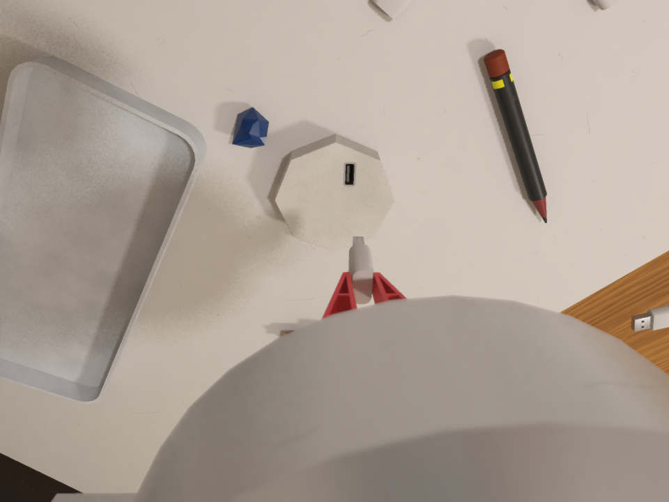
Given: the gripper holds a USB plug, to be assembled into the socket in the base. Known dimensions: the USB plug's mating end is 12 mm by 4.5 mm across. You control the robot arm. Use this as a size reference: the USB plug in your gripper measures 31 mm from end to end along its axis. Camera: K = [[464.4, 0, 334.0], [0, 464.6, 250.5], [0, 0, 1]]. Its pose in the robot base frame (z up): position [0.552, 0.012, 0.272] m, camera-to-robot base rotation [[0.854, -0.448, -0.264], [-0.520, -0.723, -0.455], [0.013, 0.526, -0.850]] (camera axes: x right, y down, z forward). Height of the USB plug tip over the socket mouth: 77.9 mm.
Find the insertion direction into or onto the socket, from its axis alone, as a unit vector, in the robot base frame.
[0.00, 0.00, -1.00]
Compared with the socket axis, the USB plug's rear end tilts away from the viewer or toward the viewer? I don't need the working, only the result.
Toward
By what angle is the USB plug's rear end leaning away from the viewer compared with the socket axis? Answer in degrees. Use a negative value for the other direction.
-5
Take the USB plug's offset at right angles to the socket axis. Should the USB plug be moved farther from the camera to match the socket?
No
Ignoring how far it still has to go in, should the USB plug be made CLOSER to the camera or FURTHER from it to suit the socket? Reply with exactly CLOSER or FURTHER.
CLOSER
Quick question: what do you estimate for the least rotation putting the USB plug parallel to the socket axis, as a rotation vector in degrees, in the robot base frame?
[4, -2, 0]
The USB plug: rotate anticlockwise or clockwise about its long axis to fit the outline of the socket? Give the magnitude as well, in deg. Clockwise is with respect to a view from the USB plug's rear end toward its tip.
0 degrees
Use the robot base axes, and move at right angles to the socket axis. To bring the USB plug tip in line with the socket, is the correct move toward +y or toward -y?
+y
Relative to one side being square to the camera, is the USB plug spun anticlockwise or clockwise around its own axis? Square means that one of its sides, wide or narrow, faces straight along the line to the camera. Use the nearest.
Clockwise
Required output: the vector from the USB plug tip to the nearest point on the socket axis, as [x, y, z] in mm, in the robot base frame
[0.7, 1.5, 0.0]
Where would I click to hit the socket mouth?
[349, 174]
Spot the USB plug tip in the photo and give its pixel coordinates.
[357, 248]
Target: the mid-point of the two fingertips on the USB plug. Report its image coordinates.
[360, 282]
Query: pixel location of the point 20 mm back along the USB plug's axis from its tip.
[360, 272]
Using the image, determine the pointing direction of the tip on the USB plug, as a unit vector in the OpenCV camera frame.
[-0.01, -0.45, 0.89]
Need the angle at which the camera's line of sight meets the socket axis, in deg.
23
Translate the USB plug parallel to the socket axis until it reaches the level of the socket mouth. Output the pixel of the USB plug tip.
[350, 177]
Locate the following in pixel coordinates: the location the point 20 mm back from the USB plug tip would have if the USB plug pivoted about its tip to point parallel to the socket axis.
[360, 275]
